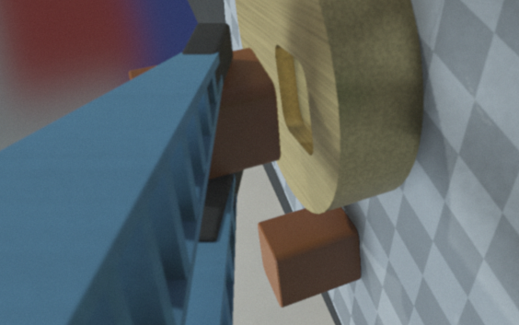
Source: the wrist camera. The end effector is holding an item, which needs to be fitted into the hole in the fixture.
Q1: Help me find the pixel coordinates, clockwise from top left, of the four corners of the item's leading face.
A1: [249, 44], [276, 86], [281, 162], [256, 116]
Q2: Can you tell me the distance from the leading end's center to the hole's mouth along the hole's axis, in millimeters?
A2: 10.0 mm
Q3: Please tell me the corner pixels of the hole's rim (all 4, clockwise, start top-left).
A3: [273, 40], [304, 64], [315, 161], [284, 125]
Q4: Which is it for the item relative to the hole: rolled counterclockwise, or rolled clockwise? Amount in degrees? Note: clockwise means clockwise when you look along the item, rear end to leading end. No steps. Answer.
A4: clockwise, 12°
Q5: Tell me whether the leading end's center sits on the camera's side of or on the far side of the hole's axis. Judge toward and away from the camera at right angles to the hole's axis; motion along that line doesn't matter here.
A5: camera's side
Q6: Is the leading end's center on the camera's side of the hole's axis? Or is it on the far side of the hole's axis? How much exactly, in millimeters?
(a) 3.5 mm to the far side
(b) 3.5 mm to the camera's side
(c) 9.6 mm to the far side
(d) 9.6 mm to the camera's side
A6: d
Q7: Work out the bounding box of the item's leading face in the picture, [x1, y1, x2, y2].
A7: [249, 44, 281, 162]
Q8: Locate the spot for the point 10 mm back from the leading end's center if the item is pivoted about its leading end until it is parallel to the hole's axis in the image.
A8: [227, 111]
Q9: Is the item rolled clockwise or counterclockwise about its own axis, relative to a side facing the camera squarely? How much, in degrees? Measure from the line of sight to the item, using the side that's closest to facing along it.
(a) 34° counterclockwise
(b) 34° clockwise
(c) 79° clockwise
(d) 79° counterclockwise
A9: b
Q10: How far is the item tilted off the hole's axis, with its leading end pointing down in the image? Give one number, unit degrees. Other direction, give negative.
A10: 0
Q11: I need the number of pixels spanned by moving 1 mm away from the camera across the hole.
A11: 0.9
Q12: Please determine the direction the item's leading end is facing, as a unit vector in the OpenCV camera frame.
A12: [0.91, -0.21, 0.35]
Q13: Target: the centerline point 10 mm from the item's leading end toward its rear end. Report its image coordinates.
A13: [227, 111]
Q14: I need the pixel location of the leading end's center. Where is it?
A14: [265, 102]
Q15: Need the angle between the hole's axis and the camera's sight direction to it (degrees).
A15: 75°
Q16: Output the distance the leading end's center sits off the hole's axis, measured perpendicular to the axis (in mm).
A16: 9.7 mm
